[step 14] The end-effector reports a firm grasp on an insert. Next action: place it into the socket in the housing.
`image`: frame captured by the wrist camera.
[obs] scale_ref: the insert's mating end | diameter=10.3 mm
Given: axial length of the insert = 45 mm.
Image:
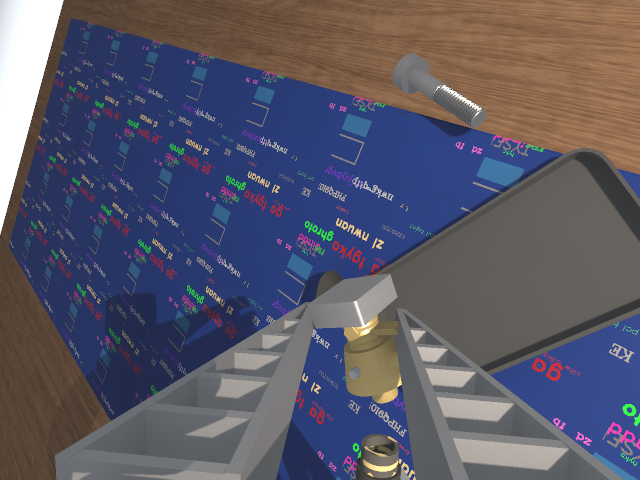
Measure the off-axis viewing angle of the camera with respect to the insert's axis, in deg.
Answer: 62°
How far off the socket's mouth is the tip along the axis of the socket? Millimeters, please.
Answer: 23.1 mm
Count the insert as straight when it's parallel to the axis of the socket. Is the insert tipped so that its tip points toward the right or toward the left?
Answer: Its tip points toward the right.
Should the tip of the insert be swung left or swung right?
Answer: It should be swung left.
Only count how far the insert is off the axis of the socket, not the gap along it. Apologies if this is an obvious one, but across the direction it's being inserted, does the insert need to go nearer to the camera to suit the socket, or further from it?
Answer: further
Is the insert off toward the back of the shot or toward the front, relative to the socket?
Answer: Toward the front
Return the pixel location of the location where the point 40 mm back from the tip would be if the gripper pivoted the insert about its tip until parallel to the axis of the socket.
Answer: (393, 296)
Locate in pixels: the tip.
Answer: (385, 396)
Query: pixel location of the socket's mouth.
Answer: (380, 444)
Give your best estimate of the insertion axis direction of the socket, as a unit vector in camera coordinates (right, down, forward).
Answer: [-0.05, 0.98, 0.17]
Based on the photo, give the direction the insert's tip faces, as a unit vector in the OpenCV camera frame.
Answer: [0.33, 0.93, 0.14]
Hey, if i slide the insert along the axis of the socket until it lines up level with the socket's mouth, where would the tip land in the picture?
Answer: (381, 450)
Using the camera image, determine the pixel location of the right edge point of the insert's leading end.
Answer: (397, 393)
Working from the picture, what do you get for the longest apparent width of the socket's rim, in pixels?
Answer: 29 px
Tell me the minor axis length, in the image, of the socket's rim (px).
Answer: 17 px
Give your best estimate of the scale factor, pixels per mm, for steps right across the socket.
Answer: 2.5
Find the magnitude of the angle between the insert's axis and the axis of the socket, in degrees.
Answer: 22°
